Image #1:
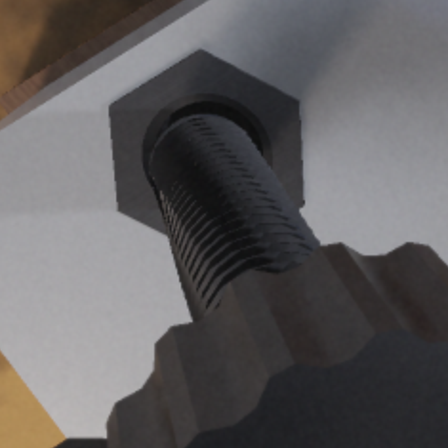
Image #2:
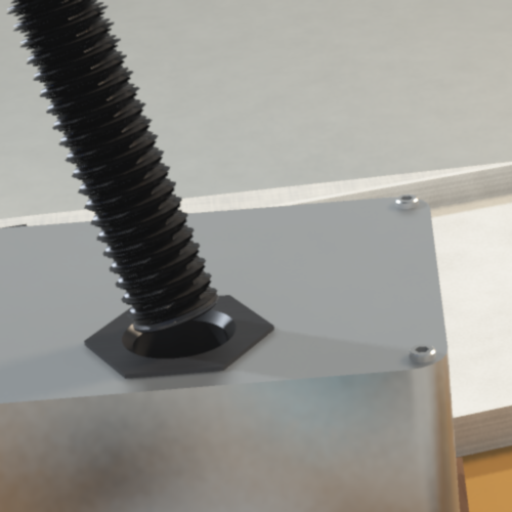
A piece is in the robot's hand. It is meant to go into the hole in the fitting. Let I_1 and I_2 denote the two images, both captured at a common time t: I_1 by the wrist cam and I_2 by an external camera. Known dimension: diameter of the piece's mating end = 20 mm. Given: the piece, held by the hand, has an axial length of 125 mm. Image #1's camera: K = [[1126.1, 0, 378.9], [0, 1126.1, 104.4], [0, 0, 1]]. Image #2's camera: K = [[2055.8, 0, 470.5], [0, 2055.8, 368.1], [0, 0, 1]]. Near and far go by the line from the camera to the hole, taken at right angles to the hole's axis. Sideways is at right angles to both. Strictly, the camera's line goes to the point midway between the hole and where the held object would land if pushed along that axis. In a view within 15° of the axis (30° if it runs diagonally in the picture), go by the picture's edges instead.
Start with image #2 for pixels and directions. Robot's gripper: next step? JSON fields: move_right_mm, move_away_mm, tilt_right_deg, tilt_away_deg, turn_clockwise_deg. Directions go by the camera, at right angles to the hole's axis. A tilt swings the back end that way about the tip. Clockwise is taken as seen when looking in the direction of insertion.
{"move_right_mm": -0.2, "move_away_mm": 0.2, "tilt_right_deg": 13, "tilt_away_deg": -11, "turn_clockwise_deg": 0}
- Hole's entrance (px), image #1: [207, 157]
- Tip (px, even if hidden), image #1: [202, 163]
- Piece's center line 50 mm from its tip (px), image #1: [248, 262]
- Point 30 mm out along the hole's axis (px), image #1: [177, 210]
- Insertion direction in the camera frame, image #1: [0.01, -0.24, 0.97]
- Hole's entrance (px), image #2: [179, 333]
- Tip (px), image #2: [177, 315]
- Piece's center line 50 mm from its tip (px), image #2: [91, 95]
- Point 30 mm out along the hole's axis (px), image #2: [161, 203]
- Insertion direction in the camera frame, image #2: [0.06, 0.89, 0.45]
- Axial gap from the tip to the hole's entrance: 4.3 mm
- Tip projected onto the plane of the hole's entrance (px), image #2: [179, 333]
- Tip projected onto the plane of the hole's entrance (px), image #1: [205, 156]
